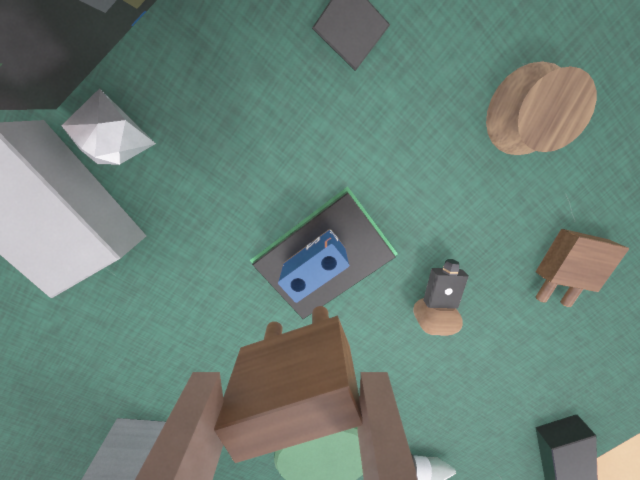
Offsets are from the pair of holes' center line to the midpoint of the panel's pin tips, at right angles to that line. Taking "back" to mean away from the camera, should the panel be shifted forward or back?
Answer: forward

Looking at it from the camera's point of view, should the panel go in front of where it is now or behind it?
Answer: front

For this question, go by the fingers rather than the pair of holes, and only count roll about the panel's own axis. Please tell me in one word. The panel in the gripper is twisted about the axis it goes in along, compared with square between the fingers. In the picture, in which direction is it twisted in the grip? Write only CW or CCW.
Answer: CCW

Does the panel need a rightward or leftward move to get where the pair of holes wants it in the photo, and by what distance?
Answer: Rightward, 4.5 mm

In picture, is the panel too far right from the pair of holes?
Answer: No

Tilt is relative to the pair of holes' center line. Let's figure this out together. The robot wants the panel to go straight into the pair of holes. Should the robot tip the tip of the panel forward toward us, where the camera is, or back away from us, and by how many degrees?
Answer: Forward toward us, 1.6 degrees.

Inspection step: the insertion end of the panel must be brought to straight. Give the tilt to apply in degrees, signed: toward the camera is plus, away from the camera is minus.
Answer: 1.6°

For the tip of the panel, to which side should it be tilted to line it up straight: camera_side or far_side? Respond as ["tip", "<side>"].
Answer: ["tip", "camera_side"]

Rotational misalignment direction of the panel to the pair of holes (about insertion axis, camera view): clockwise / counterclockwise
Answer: clockwise

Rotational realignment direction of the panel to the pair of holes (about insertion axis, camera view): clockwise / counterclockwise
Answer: counterclockwise
